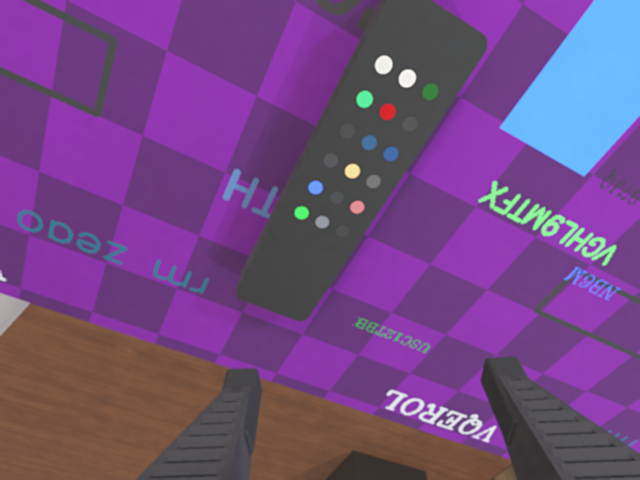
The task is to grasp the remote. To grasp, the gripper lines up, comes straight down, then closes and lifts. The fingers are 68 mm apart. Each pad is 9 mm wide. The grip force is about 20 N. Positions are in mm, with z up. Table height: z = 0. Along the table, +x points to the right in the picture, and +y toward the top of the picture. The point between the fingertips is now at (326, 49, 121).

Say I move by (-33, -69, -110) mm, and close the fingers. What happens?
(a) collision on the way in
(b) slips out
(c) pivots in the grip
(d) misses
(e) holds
b

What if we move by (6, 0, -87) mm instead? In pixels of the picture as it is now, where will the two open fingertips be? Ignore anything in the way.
(293, 234) and (432, 226)

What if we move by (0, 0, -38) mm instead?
(272, 298) and (447, 290)

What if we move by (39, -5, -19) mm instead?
(377, 344) and (571, 335)
